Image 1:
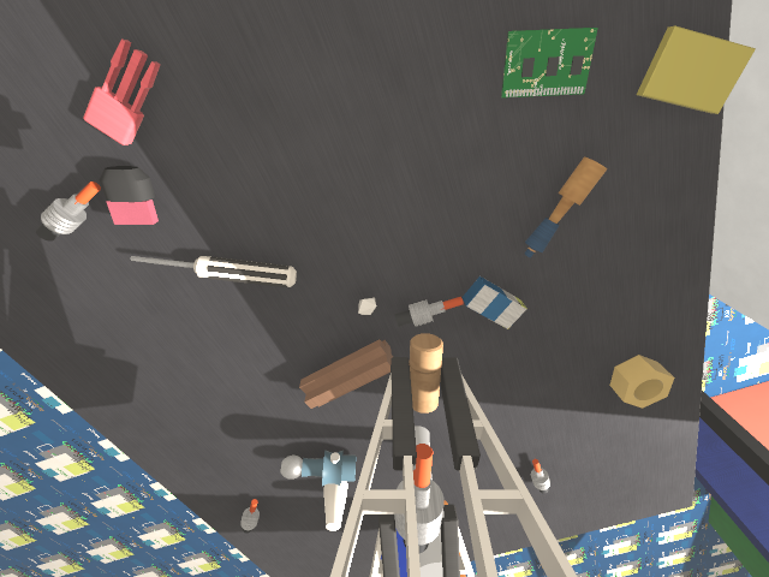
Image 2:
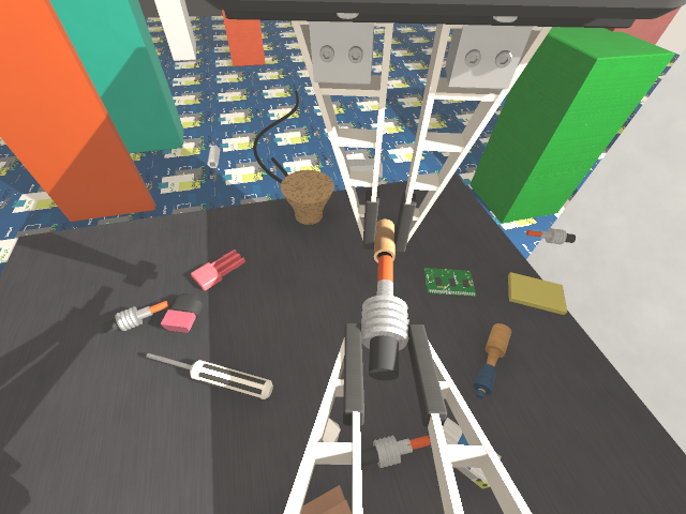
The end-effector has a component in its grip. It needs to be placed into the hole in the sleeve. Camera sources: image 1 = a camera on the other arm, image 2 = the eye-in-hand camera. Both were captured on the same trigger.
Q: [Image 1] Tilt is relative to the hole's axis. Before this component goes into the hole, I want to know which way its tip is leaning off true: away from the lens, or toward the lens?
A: Toward the lens
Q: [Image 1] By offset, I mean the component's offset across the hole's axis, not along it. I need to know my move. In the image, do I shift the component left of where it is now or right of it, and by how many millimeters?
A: Left of it, 1.2 mm
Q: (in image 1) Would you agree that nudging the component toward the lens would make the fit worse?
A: Yes
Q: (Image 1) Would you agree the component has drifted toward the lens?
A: Yes
